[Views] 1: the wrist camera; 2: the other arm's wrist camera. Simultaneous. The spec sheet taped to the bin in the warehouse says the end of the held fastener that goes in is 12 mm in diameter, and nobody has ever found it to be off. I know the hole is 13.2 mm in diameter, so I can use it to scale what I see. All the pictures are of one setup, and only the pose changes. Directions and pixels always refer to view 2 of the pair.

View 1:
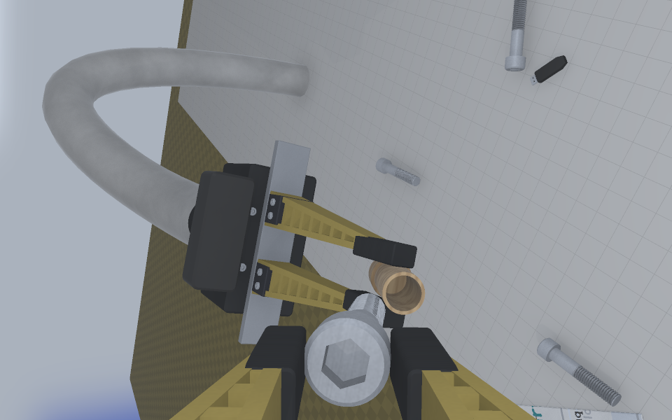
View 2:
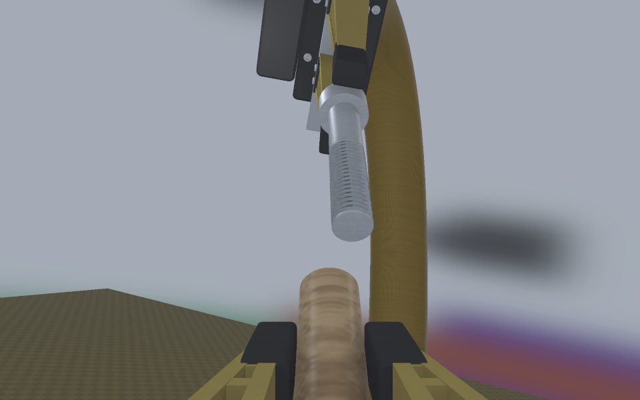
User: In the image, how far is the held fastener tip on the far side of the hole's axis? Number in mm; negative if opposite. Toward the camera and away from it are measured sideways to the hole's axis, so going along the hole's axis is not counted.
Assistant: -12.3

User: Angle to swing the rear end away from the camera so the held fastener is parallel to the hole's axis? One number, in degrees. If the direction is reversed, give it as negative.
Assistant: 7

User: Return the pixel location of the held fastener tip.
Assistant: [352, 227]

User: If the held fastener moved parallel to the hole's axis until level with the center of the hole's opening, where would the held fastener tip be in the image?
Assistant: [355, 252]

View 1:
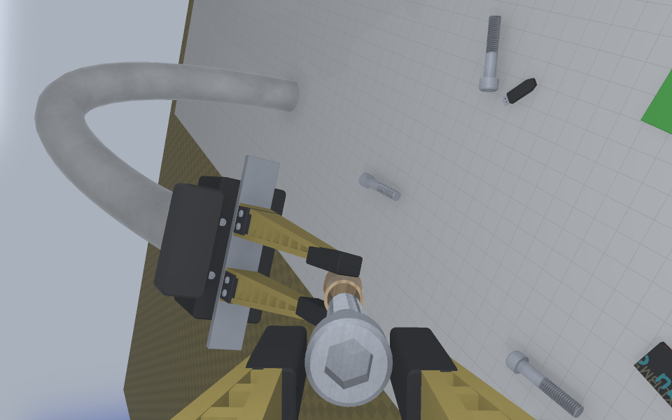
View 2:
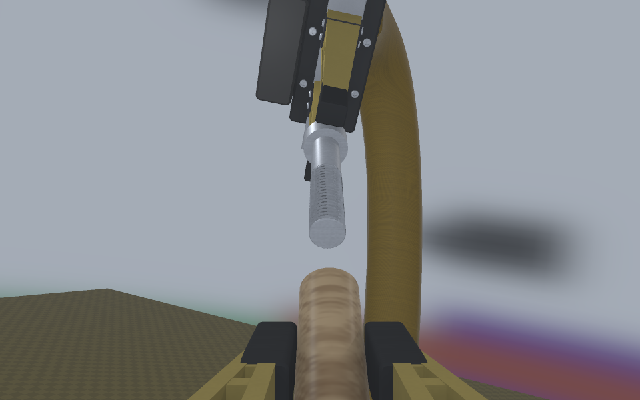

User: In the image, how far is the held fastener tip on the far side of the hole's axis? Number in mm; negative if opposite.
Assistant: 0.1

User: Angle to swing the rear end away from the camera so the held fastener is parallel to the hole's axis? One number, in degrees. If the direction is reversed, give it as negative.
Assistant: 0

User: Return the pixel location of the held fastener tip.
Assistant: [327, 234]

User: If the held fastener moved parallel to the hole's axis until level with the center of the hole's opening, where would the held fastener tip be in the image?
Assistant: [328, 290]

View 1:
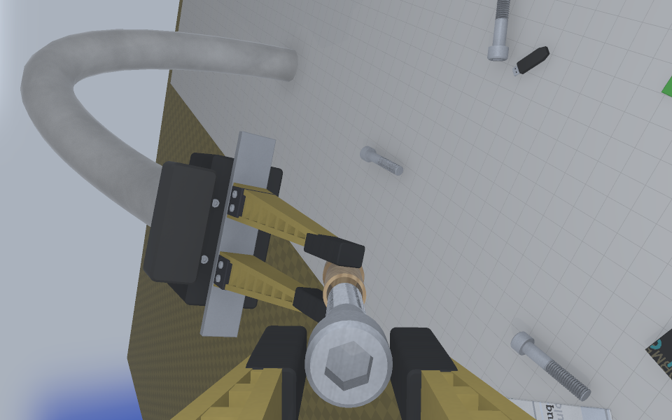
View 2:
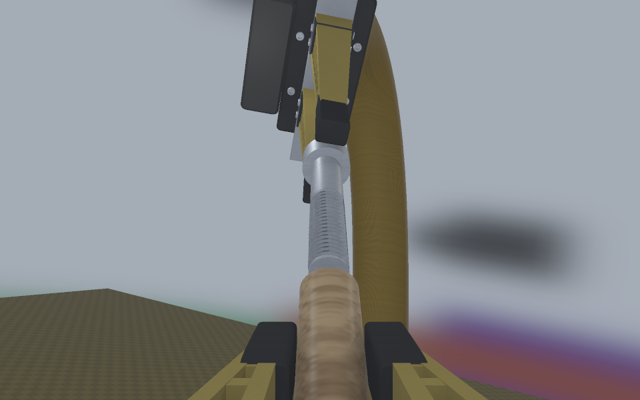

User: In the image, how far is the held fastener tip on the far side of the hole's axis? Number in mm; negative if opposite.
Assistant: 0.0

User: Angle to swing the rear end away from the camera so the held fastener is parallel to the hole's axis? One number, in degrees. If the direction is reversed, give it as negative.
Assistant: 0

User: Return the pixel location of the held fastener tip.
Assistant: [328, 272]

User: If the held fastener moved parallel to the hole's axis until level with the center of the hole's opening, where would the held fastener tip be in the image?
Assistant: [329, 290]
